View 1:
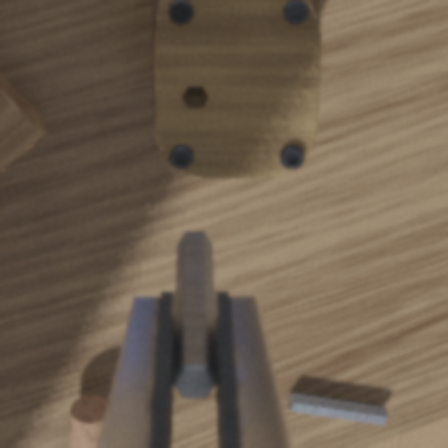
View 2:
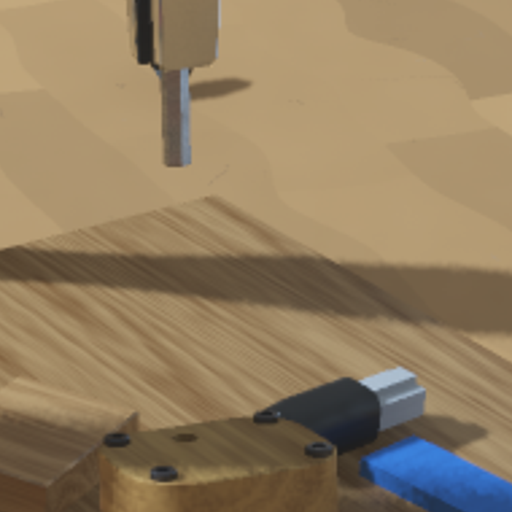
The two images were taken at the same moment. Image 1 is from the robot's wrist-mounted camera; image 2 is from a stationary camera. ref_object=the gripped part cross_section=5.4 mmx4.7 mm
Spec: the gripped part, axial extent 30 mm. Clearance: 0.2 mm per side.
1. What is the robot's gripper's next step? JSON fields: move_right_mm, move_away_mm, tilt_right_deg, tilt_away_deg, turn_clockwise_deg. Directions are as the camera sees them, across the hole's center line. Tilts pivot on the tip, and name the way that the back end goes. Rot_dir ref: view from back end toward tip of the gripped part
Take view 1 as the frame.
{"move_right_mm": 0.0, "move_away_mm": -0.1, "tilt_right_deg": 0, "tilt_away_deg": 0, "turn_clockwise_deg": 0}
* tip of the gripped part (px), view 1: (194, 243)
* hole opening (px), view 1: (195, 97)
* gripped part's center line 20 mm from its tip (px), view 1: (194, 328)
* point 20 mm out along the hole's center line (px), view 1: (195, 138)
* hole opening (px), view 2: (185, 438)
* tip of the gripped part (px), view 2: (177, 165)
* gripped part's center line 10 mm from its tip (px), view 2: (175, 114)
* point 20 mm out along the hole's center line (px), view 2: (182, 342)
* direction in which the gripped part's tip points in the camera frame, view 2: [0.09, 0.96, 0.28]
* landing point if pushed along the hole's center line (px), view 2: (184, 438)
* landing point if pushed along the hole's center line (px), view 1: (195, 97)

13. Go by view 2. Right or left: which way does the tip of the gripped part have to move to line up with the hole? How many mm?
0 mm
